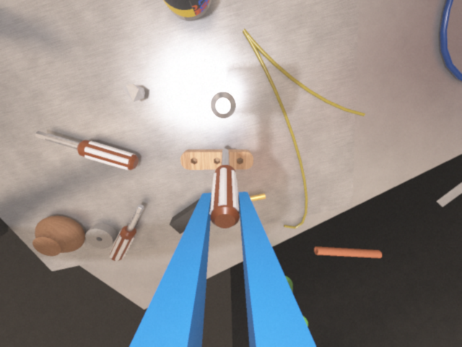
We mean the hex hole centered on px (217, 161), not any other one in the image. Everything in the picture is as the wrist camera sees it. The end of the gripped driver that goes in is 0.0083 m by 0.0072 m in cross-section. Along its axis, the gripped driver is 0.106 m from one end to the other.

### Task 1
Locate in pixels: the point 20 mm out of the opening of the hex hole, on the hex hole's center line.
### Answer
[216, 167]
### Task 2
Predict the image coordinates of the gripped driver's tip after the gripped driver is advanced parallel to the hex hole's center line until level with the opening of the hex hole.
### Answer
[225, 150]
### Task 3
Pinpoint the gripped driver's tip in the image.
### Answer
[225, 151]
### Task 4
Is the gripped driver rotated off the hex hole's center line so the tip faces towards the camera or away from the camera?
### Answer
Towards
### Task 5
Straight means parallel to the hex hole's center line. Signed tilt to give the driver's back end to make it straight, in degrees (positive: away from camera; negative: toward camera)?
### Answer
-8.5°
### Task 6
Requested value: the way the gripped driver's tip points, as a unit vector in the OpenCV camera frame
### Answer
[-0.02, -0.54, 0.84]
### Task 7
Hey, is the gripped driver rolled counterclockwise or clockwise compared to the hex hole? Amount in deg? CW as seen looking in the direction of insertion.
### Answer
Can't tell exactly from this view: probably between 6.0 degrees clockwise and 31.0 degrees counterclockwise. I'd look again from closer, or from another side.
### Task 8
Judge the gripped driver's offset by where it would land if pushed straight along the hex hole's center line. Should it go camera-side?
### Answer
No.
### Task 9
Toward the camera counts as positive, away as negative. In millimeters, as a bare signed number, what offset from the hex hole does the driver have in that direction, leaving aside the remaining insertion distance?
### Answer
14
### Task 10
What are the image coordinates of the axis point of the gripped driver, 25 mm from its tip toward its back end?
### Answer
[225, 161]
